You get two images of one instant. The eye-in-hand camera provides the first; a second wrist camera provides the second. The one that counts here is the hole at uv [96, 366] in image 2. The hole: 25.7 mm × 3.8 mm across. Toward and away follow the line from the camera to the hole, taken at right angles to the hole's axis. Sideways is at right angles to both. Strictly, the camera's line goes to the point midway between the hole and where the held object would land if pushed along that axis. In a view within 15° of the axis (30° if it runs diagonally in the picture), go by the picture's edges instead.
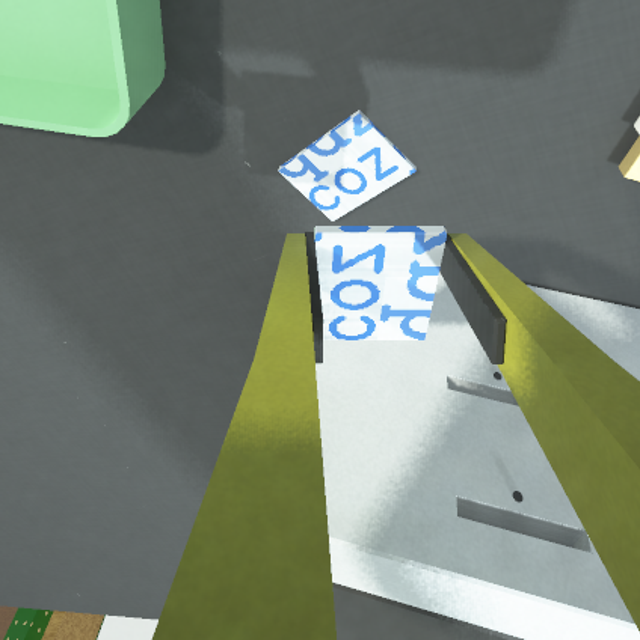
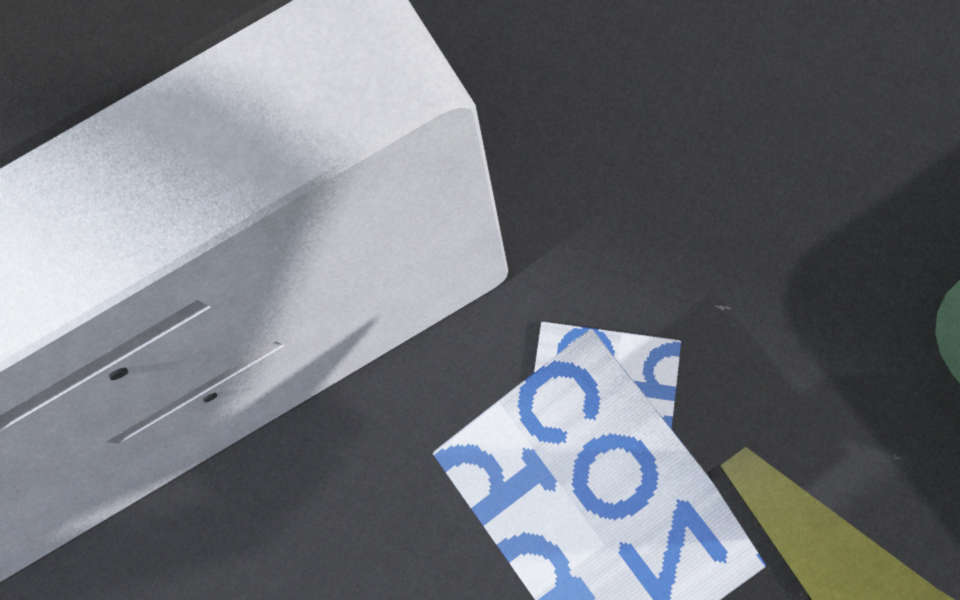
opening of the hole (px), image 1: (521, 523)
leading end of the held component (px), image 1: (367, 336)
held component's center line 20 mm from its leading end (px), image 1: (375, 273)
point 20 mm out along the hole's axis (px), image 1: (557, 473)
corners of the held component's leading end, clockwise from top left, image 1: (312, 331), (422, 332), (424, 341), (312, 340)
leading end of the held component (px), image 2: (512, 391)
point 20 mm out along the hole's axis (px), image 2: (180, 538)
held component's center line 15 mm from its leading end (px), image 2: (589, 495)
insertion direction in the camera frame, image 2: [-0.51, -0.84, 0.21]
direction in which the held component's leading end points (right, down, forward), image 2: [-0.59, -0.77, 0.24]
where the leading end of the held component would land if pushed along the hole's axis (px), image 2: (418, 235)
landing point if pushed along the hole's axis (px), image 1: (351, 396)
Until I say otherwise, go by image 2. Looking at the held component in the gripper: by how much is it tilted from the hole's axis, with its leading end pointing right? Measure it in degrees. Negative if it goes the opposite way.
-5
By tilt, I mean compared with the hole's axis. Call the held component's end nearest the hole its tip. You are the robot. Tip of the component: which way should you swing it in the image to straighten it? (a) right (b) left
a
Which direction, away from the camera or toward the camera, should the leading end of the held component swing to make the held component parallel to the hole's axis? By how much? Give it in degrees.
3° toward
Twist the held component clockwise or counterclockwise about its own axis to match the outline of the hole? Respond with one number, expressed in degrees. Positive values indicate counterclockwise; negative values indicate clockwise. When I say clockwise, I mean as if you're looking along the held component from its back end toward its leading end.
-11
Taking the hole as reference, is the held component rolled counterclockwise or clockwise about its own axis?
counterclockwise
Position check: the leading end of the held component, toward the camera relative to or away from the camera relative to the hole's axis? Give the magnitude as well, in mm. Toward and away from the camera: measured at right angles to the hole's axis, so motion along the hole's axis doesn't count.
11.1 mm away
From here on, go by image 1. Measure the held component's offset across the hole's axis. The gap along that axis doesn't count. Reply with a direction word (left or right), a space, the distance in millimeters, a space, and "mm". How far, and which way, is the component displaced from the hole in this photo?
left 39.9 mm
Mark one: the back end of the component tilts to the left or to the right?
left
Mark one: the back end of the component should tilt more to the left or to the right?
right
